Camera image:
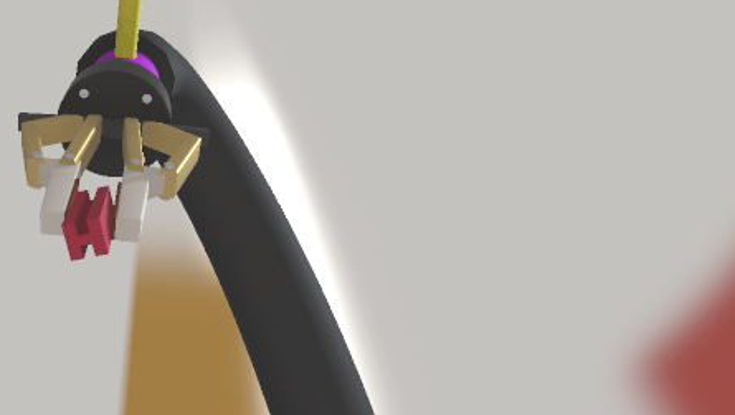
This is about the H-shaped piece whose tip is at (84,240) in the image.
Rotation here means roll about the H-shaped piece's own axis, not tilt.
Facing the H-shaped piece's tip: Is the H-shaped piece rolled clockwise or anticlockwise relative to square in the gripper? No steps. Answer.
Anticlockwise
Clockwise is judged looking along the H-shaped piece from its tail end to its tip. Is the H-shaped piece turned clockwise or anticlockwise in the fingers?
Clockwise
